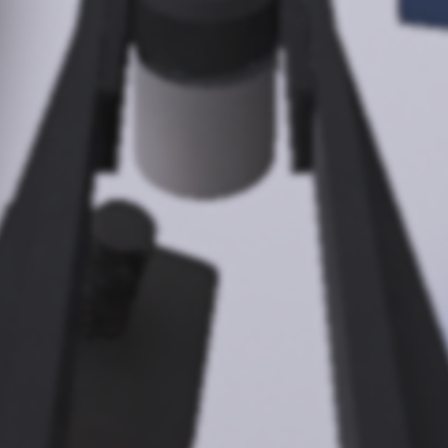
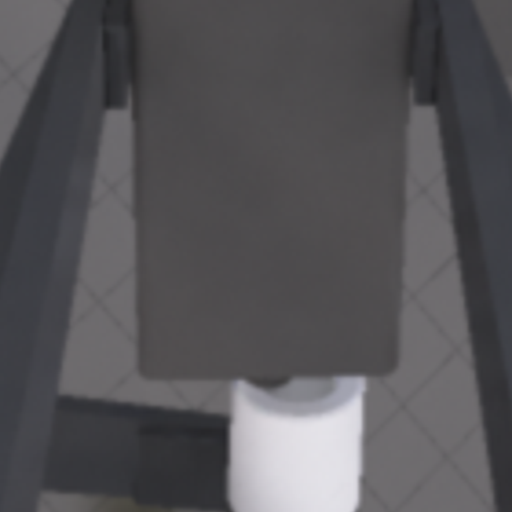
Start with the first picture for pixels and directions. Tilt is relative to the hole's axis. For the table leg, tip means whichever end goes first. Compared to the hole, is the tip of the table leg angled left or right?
Right.
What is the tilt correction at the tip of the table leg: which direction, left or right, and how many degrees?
Left, 16°
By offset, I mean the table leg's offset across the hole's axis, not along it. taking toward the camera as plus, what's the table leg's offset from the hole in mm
+3 mm
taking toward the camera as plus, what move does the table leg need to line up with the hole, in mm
-3 mm
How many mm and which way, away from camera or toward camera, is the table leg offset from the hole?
3 mm toward the camera.
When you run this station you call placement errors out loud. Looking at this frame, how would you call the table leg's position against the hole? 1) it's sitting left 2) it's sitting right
1
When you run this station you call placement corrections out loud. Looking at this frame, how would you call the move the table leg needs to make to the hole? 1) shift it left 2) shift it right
2
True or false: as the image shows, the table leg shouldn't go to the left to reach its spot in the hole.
True
